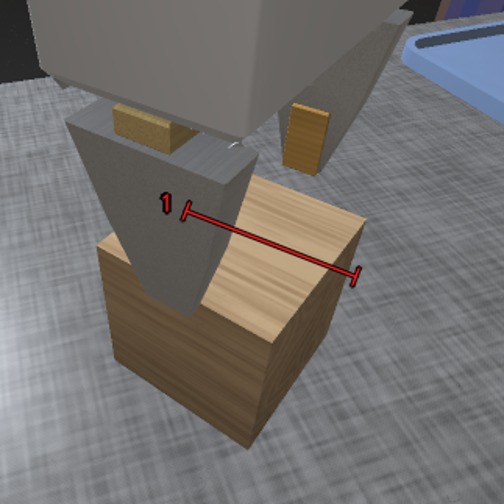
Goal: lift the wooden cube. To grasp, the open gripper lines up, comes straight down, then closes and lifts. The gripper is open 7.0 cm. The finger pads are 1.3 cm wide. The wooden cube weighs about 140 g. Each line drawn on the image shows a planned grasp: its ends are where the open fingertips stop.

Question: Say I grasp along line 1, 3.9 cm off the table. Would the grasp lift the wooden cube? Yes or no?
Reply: Yes
